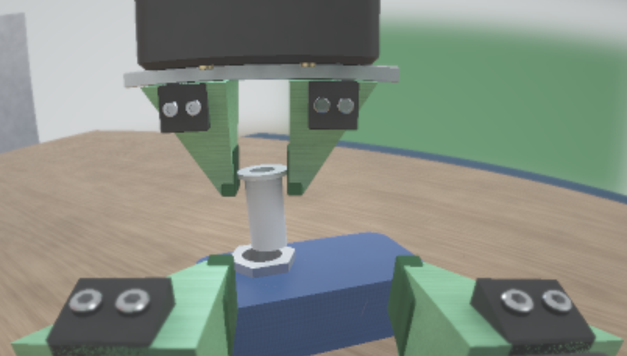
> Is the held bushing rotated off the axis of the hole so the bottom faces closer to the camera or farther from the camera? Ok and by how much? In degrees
closer, 1°

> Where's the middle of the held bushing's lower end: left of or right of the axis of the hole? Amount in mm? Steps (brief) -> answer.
Bottom at x=269, y=244, hole at x=261, y=254
Gap along the axis ≈ 4.3 mm
Pushed straight in, it lands at x=269, y=254
Its miss has a component of 7.7 px right
Scale that way ≈ 2.36 px/mm
Offset = 7.7 / 2.36 = 3.3 mm
Final answer: right, 3.3 mm
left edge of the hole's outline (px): x=241, y=255
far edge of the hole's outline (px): x=261, y=246
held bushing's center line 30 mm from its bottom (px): x=262, y=174
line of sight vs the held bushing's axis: 69°
